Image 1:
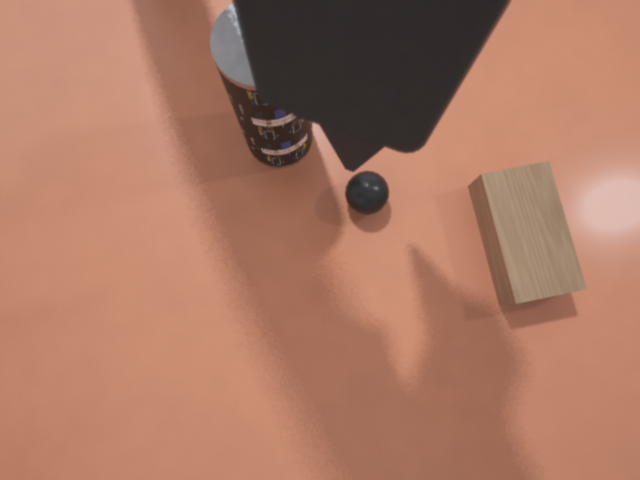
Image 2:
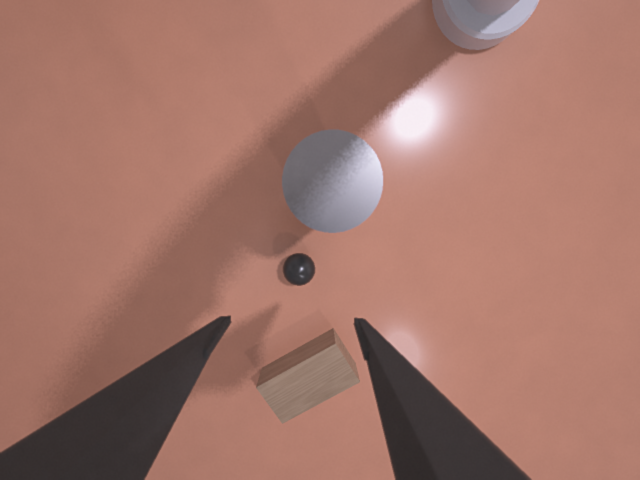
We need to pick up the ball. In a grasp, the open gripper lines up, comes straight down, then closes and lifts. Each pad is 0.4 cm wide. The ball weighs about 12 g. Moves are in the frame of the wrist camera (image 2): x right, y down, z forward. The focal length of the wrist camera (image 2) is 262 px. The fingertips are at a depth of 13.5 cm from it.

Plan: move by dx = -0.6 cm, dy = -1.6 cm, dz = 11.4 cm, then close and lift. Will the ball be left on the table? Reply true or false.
true

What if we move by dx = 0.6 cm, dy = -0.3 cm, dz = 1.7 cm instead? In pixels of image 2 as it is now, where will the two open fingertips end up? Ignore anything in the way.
(251, 304) and (359, 306)

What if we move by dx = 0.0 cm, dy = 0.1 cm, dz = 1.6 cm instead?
(240, 313) and (350, 314)

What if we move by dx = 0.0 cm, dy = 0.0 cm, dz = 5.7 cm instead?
(257, 295) and (343, 296)

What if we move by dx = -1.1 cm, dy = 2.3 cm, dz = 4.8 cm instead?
(238, 331) and (328, 332)

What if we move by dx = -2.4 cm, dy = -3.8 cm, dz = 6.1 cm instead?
(227, 243) and (311, 245)

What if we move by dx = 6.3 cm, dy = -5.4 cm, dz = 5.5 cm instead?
(344, 221) and (430, 223)

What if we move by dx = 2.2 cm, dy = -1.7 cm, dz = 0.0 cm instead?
(273, 285) and (395, 288)

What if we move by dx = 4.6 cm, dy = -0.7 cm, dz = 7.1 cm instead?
(320, 282) and (400, 284)
